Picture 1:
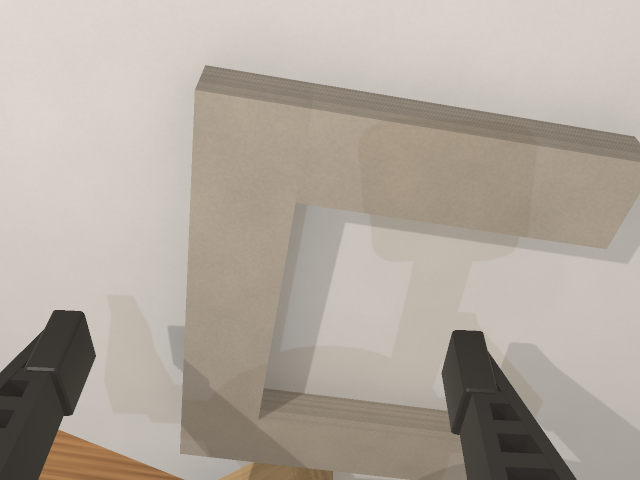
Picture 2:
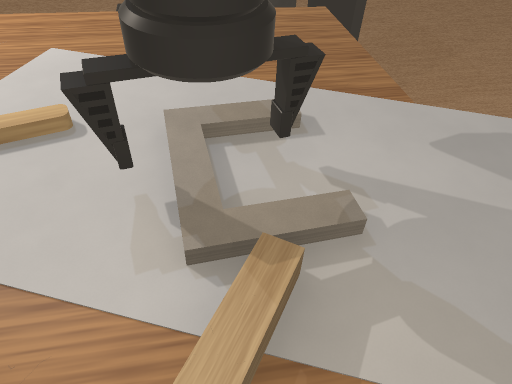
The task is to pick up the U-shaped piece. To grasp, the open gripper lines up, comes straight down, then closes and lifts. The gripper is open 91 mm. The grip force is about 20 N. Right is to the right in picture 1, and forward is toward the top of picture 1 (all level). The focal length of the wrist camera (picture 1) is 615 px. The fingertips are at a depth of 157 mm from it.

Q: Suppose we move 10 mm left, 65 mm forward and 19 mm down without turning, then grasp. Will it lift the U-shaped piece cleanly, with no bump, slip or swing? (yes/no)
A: no
